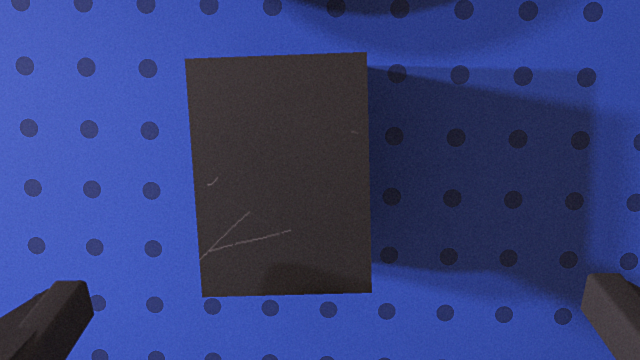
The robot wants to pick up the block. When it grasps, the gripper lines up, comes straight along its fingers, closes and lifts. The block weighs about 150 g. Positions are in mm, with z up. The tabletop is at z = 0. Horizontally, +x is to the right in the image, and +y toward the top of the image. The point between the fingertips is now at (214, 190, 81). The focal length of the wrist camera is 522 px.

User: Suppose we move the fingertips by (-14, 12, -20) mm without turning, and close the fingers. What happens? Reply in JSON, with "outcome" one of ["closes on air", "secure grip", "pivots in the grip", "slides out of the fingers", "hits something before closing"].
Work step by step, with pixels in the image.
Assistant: Open fingertips: (71, 225) and (495, 219)
Their height above the table: 62 mm
Way in: clear.
Between the pads: nothing. They close 7 mm short of it.
Answer: {"outcome": "closes on air"}

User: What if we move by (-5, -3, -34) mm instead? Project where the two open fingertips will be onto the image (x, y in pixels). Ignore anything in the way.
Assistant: (127, 264) and (505, 258)

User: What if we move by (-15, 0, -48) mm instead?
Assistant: (114, 239) and (461, 234)

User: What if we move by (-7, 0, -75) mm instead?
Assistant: (165, 220) and (465, 215)

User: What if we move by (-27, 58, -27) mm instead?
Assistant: (22, 44) and (443, 34)
